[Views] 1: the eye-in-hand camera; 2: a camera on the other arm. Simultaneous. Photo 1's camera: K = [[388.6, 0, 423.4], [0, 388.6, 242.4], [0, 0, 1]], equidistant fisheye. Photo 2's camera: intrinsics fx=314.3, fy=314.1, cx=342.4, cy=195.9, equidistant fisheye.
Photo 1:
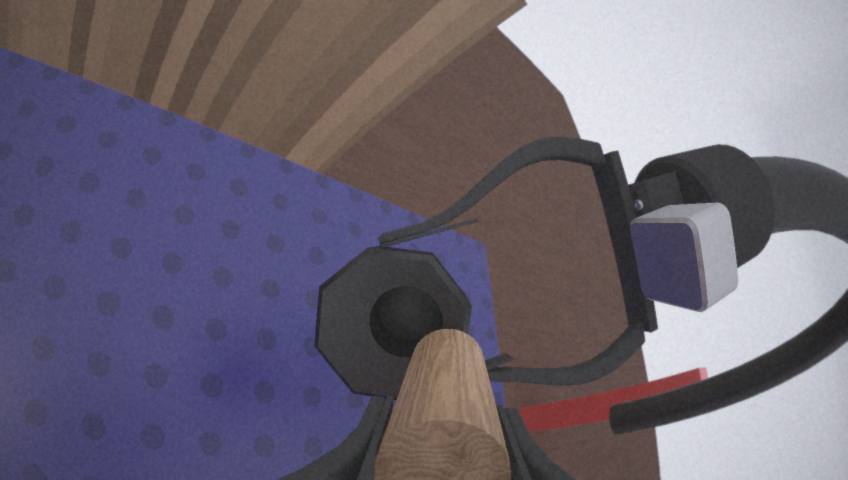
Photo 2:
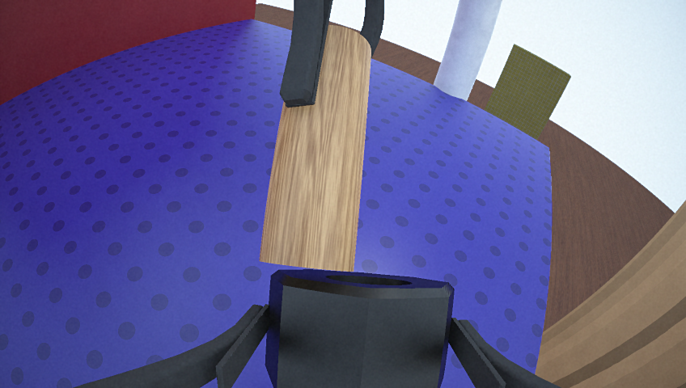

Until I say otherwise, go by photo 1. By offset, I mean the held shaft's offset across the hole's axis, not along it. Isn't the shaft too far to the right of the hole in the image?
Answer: Yes
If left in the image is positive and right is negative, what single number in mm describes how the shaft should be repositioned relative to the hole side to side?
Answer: +16 mm
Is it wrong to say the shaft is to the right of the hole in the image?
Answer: No
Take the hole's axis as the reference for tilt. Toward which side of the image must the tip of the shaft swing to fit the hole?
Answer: Left
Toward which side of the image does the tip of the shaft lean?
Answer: Right
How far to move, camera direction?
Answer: 13 mm toward the camera.
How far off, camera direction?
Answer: 13 mm too far from the camera.
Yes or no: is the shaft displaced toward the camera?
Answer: No
